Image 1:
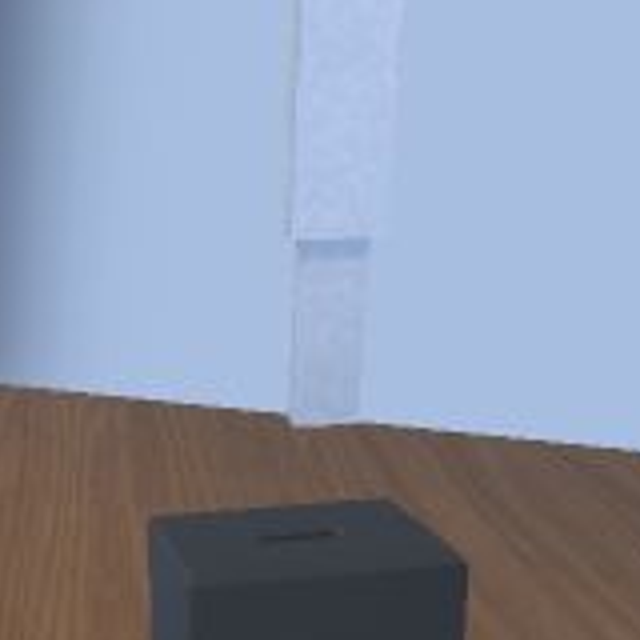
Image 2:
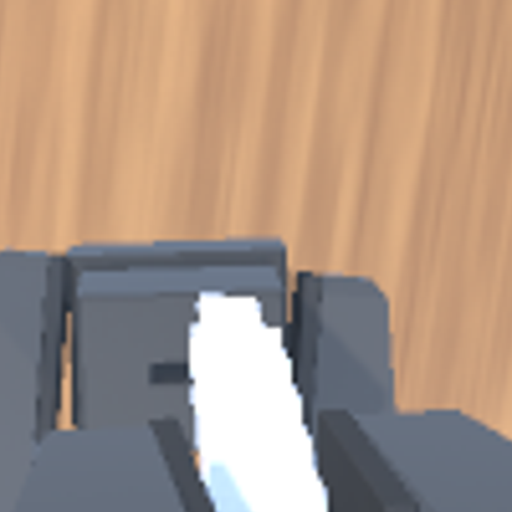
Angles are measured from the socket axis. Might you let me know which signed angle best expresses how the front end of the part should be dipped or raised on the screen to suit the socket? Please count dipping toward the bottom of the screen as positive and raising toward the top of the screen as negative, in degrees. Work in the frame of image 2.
+6°
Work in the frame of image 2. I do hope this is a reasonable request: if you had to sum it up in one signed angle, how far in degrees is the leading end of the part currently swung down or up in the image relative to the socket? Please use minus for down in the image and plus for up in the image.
+6°
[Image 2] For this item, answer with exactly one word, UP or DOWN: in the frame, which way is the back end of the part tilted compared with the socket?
DOWN
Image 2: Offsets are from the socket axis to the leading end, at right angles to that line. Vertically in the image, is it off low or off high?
High
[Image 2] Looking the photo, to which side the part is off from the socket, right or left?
Right
